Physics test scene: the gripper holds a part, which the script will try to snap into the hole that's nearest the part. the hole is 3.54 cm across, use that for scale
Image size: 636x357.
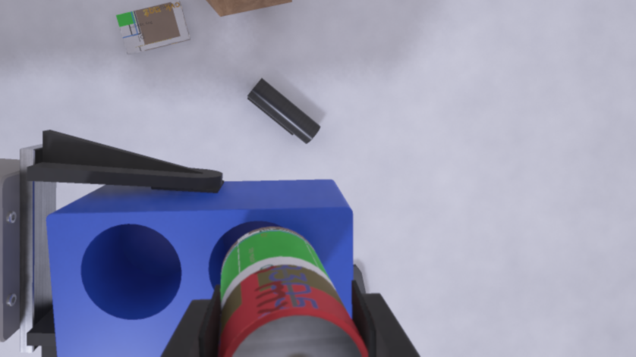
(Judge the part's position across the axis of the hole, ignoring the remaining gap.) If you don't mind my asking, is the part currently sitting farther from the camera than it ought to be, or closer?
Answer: closer

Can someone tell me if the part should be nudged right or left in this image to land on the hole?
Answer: It should be nudged left.

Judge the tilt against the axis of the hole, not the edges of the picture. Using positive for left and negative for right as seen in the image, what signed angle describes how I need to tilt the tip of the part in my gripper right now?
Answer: -6°

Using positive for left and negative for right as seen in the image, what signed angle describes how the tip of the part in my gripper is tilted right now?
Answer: 6°

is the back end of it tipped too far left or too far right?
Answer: right
